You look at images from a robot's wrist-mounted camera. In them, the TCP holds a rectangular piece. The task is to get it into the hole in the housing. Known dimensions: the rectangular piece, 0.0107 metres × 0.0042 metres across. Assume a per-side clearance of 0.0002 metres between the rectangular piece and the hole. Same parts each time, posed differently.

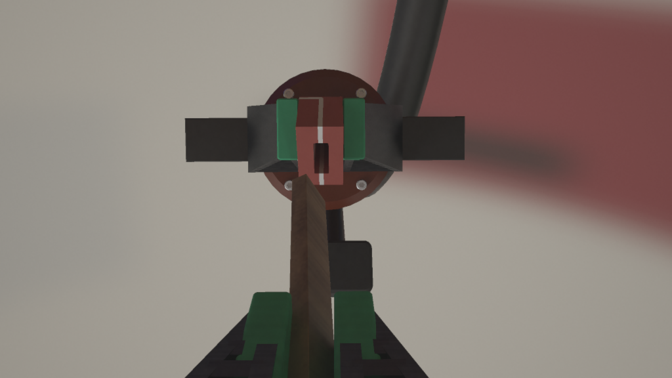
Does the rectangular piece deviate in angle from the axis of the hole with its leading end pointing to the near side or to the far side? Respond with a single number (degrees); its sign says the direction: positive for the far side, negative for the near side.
-1
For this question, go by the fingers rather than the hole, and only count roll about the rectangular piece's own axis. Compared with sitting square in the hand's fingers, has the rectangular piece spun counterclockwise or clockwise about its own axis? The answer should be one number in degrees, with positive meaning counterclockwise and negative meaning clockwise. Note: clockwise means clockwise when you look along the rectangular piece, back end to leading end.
+26
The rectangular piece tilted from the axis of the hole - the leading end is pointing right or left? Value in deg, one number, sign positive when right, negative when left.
-3
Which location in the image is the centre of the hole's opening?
(321, 158)

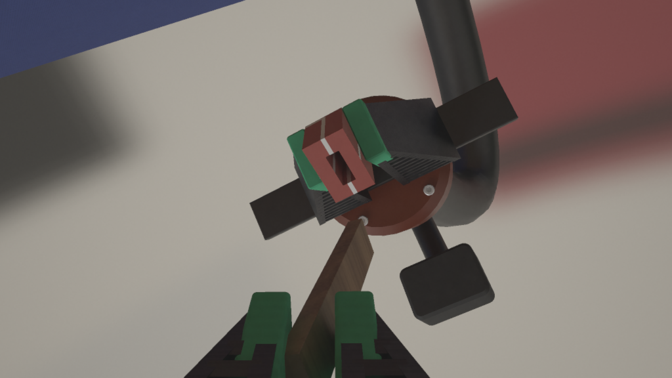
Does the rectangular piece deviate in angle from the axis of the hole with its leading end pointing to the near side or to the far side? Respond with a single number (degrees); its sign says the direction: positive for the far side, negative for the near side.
+10
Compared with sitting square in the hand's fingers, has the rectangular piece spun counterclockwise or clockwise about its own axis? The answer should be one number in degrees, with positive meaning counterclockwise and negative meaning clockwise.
+19
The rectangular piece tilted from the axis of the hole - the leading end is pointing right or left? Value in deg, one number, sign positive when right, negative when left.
+13
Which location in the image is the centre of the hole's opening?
(340, 168)

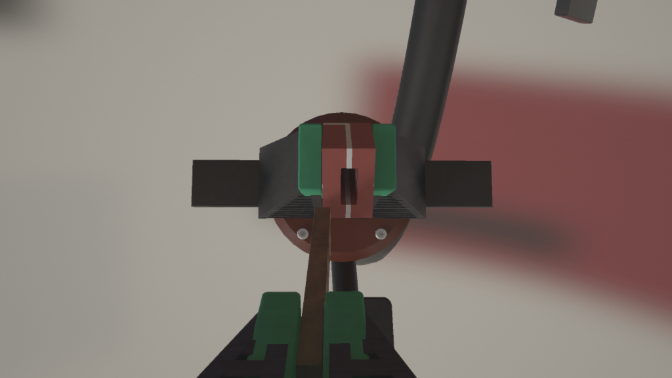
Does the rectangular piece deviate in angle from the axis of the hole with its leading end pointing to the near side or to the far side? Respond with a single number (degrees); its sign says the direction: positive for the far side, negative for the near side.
+4
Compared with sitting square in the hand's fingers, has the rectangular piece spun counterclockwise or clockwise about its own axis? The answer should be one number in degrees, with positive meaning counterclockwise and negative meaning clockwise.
0
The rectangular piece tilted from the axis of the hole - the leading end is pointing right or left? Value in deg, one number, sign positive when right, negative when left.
+1
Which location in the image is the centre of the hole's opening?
(349, 186)
